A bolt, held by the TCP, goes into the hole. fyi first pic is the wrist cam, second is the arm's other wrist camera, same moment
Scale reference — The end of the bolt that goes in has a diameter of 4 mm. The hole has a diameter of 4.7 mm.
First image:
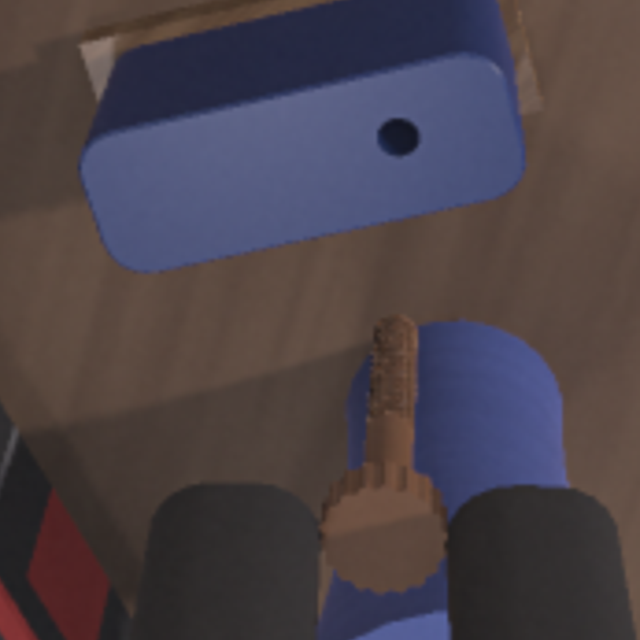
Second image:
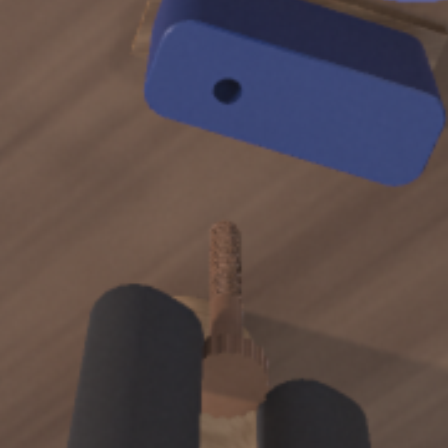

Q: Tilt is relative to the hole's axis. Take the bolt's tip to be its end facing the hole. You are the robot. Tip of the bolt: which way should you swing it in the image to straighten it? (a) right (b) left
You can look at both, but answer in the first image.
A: b
